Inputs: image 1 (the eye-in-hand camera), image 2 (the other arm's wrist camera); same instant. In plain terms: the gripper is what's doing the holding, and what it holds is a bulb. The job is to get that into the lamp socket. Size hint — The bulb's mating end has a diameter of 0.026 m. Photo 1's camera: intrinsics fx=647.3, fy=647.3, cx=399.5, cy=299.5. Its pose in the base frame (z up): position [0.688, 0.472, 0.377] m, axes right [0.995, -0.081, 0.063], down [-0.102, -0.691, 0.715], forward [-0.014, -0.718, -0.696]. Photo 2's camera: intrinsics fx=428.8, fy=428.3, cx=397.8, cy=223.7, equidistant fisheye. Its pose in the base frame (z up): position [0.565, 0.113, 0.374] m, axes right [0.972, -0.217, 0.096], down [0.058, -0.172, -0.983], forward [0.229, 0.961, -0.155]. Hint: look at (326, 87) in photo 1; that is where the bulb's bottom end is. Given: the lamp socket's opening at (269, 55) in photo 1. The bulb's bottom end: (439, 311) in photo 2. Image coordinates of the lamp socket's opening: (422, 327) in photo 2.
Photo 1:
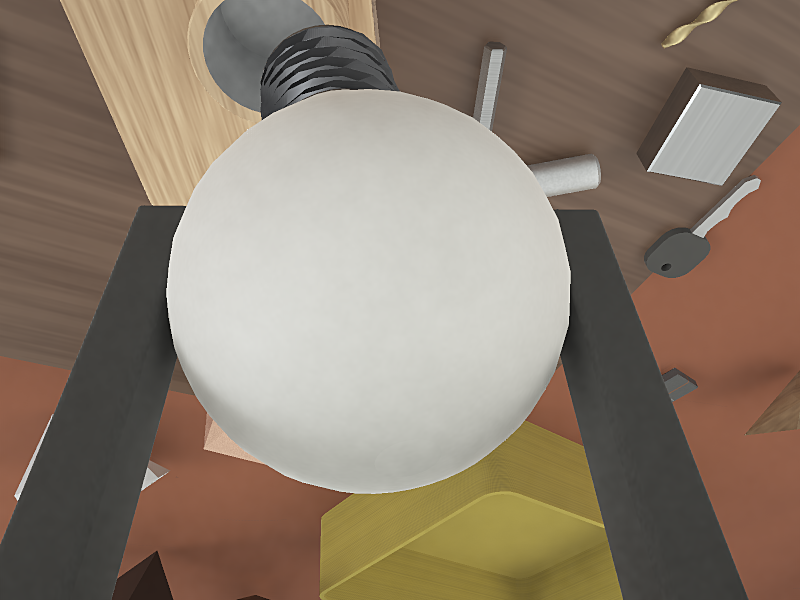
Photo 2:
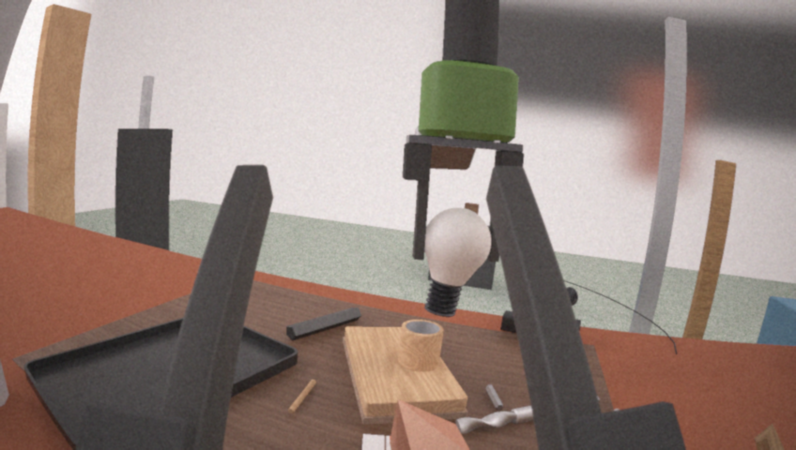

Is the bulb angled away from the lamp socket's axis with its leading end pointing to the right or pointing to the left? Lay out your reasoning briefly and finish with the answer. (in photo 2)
Leading end at (439, 311)
50 mm back along its center line: (455, 250)
If it were straight, that would be at (447, 249)
The difference has a component of 7.6 px to the right
At about 1.32 px/mm, that's 7.6 / 1.32 = 5.8 mm
Its rear end leans asin(5.8 / 50) = 7° that way, so its leading end points to the left
=> Left
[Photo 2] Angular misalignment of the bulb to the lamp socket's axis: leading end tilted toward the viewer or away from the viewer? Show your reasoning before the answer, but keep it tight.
If it were straight, the bulb would be seen about 70° from end-on
It's seen about 72° from end-on
Its rear end leans 72 - 70 = 2° away from the viewer, so its leading end points toward the viewer
=> Toward
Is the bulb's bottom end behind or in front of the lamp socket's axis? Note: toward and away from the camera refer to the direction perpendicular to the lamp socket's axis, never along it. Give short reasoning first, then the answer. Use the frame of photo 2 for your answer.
Photo 2: leading end at (439, 311), lamp socket at (422, 327)
Photo 1: leading end at (326, 87), lamp socket at (269, 55)
Let g be the gap along the axis, d the offset away from photo 2's camera, and s the offset to the right in photo 2
s ≈ 11.6 mm
In photo 2 it looks 14.0 mm out along the axis: 0.93 g + 0.38 d - 0.01 s = 14.0
In photo 1 it looks 3.1 mm out along the axis: 0.44 g - 0.9 d - 0.04 s = 3.1
Solving: g = 14.0 mm, d = 2.9 mm
=> Behind
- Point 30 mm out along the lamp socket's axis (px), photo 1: (256, 133)
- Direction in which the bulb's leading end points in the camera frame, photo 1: [-0.18, -0.70, 0.69]
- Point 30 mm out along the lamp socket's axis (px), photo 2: (427, 291)
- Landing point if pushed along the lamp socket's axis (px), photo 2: (437, 327)
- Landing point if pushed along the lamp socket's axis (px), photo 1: (327, 55)
